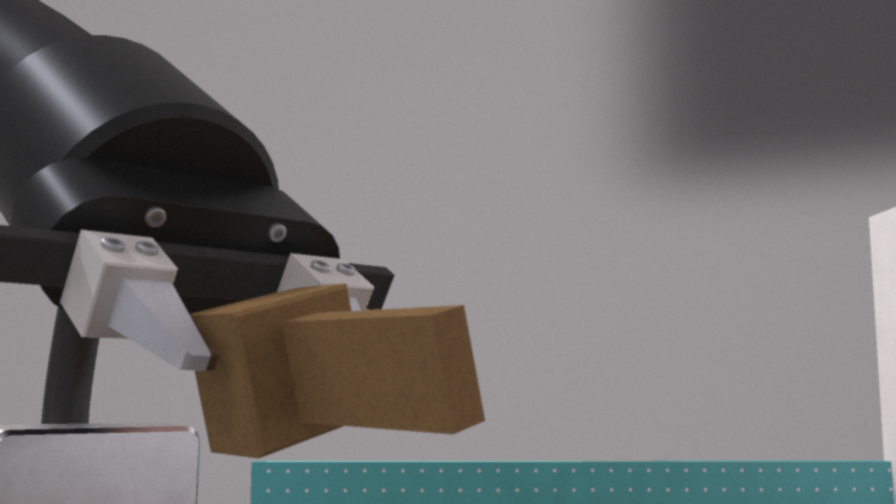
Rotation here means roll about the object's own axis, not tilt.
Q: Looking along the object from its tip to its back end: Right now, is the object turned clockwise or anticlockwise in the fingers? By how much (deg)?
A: anticlockwise, 16°
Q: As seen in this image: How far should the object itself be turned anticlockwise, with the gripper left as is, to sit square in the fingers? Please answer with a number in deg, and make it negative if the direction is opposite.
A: -16
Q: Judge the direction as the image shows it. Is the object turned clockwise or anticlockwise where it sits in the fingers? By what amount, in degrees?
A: anticlockwise, 16°
